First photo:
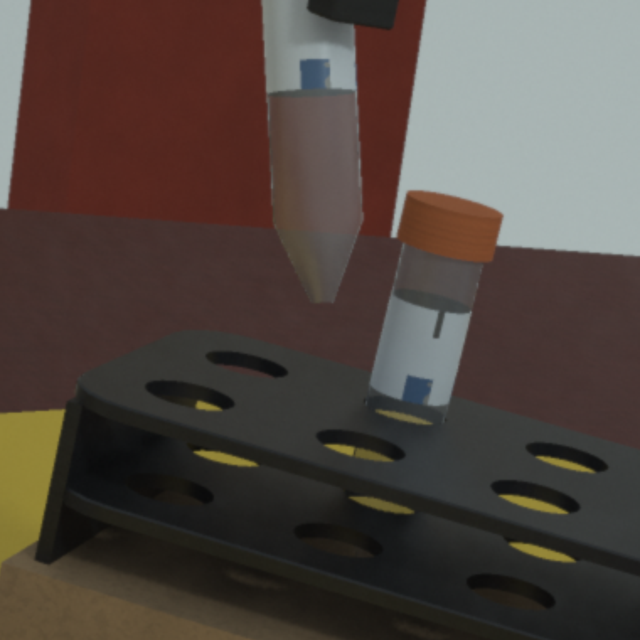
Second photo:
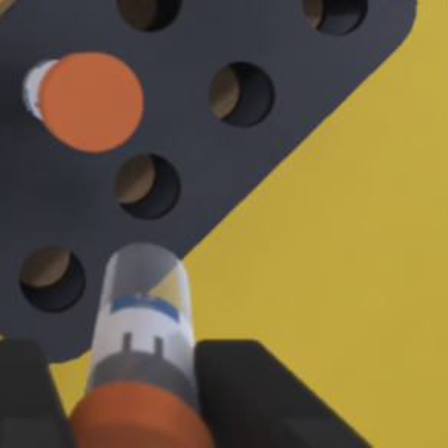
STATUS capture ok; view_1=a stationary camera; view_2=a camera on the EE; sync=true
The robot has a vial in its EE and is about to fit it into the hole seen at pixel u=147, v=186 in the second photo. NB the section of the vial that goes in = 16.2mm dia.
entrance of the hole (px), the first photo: [360, 445]
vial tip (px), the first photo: [322, 302]
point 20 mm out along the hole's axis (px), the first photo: [385, 342]
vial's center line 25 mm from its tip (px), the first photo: [315, 164]
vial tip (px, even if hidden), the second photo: [147, 253]
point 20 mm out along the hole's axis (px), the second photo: [174, 202]
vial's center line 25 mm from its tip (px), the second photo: [145, 305]
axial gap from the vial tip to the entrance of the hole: 24.3 mm
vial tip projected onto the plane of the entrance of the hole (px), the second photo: [118, 227]
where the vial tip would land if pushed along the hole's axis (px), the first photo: [293, 428]
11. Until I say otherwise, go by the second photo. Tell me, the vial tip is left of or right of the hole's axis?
left
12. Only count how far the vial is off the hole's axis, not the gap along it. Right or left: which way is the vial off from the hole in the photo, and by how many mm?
Left, 7.5 mm
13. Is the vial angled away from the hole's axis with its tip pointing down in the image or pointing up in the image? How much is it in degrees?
7° up
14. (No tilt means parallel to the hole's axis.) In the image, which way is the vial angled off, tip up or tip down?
Tip up
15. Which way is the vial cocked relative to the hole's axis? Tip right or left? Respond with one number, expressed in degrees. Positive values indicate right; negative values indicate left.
18
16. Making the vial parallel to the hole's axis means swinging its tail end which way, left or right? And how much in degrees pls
18° right
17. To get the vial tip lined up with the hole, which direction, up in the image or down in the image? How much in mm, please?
10.3 mm up
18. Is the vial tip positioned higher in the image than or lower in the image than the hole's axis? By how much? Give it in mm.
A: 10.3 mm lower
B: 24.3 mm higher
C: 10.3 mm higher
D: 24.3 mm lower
A
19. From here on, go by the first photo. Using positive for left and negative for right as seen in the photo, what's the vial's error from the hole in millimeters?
+12.8 mm
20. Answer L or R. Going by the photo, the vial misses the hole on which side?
L
